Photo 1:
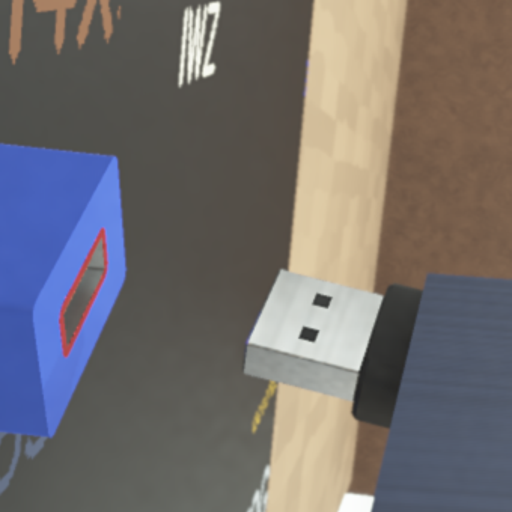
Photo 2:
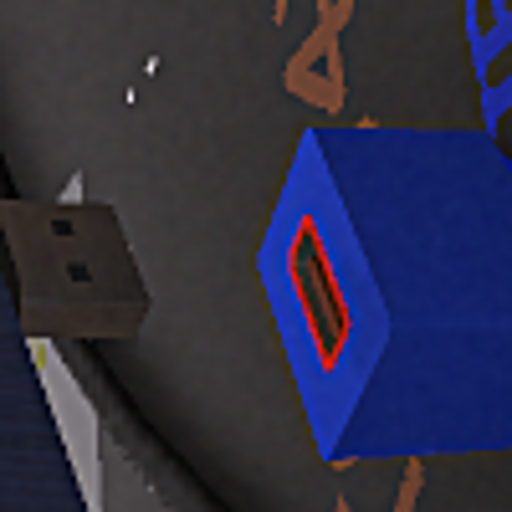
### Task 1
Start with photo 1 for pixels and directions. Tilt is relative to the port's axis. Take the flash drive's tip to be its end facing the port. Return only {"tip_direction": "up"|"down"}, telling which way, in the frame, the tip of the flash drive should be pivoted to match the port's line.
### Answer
{"tip_direction": "down"}
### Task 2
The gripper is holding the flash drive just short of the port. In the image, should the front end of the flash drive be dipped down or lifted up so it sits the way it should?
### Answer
down
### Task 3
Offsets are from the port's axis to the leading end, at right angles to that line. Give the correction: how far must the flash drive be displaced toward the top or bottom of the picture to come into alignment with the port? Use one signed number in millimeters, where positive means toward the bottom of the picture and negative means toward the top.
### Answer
-1 mm
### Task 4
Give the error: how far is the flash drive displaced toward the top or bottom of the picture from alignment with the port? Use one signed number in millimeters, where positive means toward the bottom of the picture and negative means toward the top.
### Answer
+1 mm
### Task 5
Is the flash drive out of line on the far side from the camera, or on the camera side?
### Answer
On the far side from the camera, 2 mm.
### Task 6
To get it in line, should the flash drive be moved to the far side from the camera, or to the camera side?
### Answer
To the camera side, 2 mm.
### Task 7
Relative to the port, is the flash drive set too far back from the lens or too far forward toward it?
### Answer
Too far back from the lens, 2 mm.
